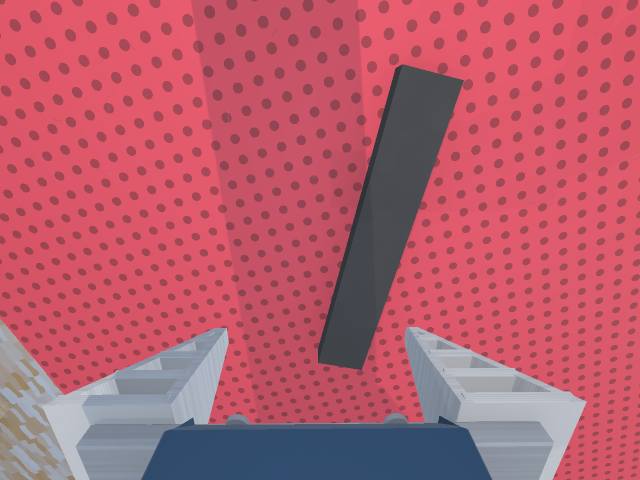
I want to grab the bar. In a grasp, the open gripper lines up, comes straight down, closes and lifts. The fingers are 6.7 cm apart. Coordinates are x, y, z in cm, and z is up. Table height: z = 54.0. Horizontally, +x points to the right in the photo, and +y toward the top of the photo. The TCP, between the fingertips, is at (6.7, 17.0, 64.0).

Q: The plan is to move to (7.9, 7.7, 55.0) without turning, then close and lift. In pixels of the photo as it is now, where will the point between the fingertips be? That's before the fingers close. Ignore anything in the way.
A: (332, 356)

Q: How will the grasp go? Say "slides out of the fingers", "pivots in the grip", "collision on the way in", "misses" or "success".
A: success

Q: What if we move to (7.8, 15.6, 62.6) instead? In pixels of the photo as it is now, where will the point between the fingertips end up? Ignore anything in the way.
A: (342, 339)

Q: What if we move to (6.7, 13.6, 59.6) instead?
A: (316, 333)

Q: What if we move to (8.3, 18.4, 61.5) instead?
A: (354, 270)

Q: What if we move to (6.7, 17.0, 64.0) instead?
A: (316, 334)
